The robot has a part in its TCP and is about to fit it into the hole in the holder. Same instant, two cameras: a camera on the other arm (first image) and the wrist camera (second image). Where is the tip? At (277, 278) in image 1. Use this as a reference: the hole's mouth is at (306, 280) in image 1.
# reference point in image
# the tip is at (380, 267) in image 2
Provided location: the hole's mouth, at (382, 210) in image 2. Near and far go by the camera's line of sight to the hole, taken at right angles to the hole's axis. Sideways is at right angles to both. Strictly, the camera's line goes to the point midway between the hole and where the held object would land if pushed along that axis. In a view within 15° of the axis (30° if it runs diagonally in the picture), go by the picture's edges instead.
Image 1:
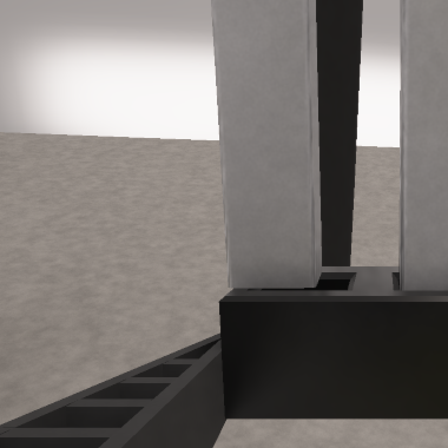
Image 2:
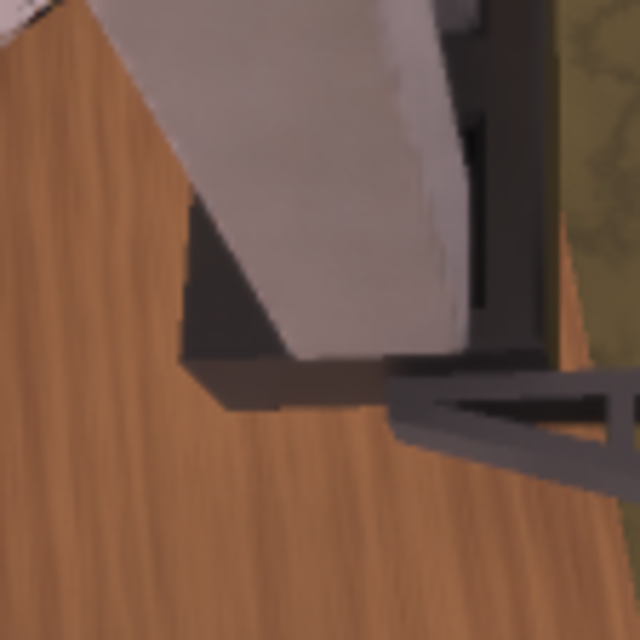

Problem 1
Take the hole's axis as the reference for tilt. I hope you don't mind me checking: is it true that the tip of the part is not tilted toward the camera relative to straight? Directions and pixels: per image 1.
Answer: Yes
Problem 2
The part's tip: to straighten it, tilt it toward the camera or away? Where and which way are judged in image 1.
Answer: Toward, by 2°.
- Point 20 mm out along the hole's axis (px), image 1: (304, 197)
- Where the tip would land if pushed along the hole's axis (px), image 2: (381, 268)
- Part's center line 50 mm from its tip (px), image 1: (269, 59)
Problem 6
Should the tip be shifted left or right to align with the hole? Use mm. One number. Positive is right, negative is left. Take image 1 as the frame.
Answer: 6.7
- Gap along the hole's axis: 0.5 mm
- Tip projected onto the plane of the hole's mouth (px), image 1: (277, 280)
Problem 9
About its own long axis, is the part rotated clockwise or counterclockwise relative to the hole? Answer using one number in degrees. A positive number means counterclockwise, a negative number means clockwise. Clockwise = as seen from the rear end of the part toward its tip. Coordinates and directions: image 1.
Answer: 1
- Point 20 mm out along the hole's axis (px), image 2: (356, 154)
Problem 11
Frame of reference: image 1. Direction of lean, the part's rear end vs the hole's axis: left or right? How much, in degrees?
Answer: 0 degrees
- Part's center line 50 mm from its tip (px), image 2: (326, 118)
